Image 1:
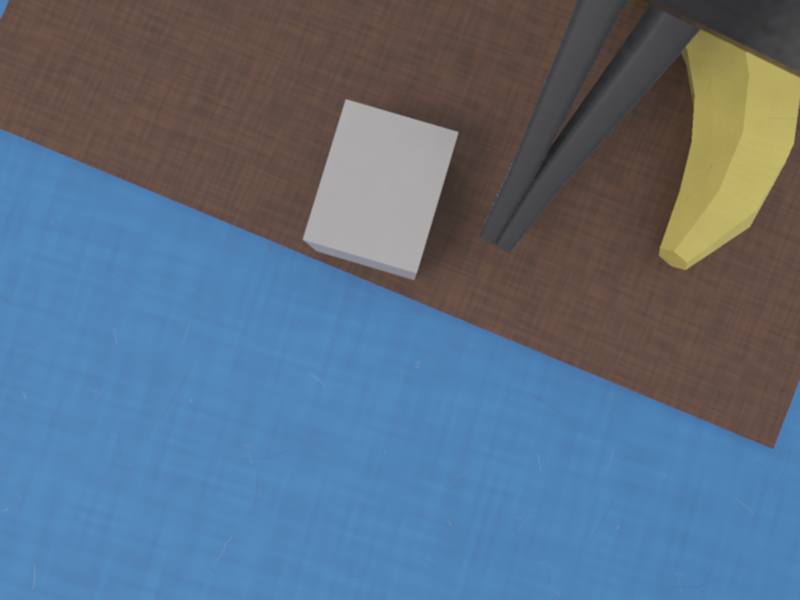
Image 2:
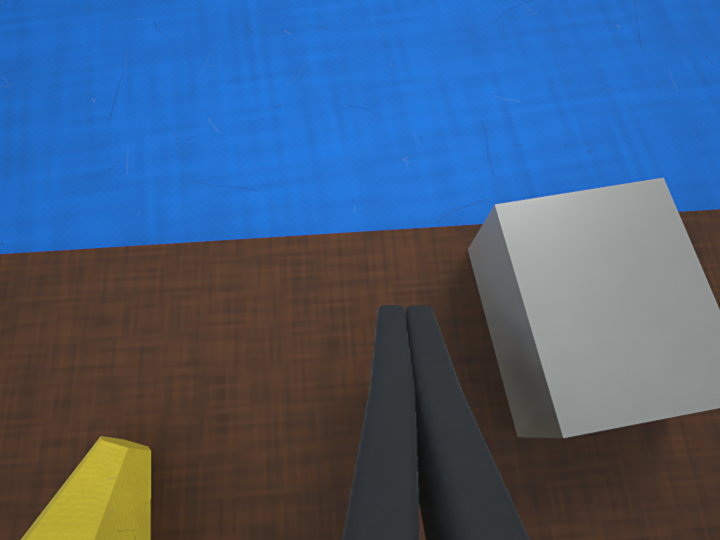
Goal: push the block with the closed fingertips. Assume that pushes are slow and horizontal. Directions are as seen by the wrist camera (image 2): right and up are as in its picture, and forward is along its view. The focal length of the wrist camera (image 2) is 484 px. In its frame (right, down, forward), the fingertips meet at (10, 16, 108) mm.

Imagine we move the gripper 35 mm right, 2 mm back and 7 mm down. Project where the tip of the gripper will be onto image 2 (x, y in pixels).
(565, 374)

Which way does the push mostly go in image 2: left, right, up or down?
right

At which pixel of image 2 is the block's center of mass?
(588, 311)

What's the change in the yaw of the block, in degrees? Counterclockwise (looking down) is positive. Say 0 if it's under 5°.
23

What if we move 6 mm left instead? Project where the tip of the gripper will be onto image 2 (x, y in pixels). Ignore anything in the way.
(377, 341)

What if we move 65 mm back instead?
(467, 448)
